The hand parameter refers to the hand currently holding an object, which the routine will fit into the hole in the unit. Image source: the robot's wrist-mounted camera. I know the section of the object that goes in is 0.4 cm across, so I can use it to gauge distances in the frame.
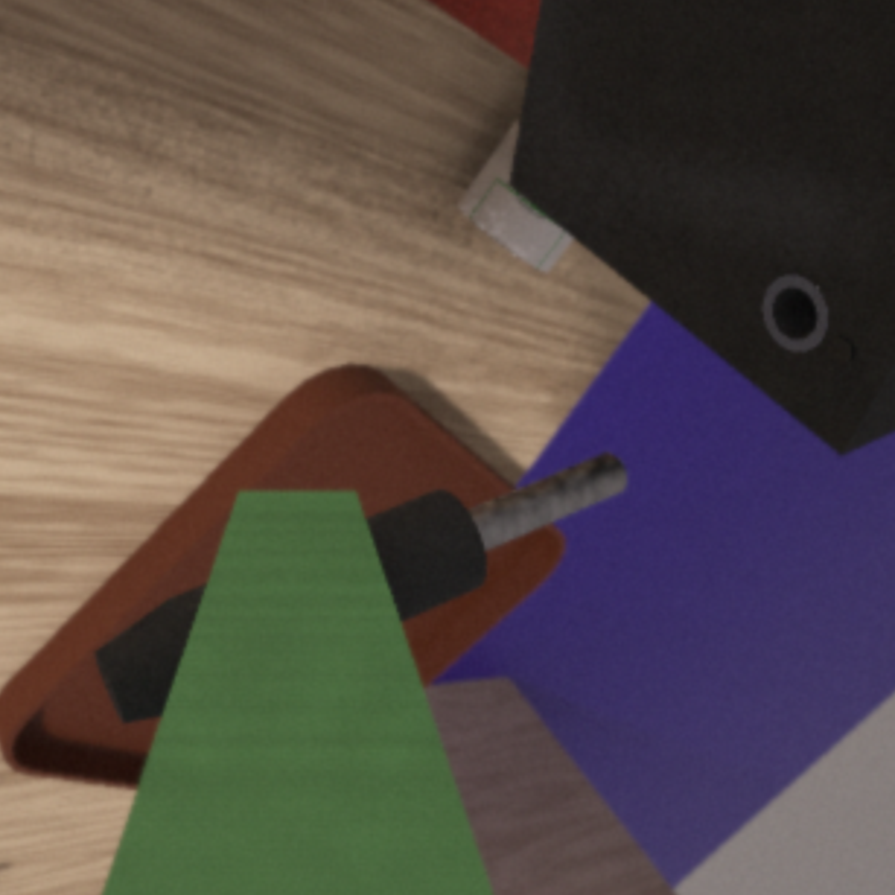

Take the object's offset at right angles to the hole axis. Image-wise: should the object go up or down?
Up
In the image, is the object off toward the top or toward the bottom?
Bottom
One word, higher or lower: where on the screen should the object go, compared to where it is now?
higher
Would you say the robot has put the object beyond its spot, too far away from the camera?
Yes
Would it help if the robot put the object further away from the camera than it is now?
No
